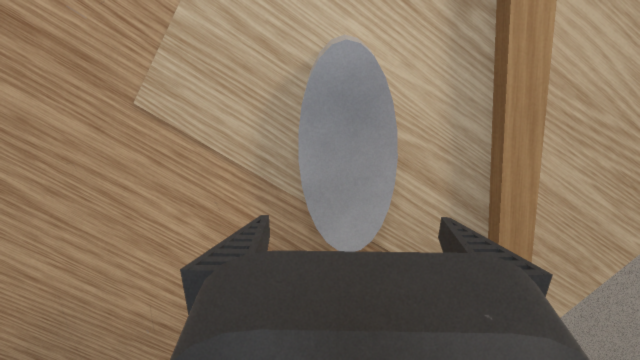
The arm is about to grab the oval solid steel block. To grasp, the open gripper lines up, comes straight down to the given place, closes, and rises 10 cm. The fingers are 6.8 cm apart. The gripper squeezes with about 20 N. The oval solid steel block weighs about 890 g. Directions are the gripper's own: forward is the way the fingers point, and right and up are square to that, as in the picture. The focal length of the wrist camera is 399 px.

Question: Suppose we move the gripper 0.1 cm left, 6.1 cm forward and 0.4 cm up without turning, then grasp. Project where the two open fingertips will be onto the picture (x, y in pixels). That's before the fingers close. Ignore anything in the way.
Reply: [282, 157] and [410, 158]

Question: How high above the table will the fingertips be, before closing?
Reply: 2.7 cm

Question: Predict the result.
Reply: The fingers miss it, and close on air.

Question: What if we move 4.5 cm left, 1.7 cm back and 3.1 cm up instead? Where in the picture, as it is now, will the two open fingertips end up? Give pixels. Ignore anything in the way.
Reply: [122, 171] and [328, 173]

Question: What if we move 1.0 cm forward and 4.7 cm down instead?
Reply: [277, 296] and [420, 298]
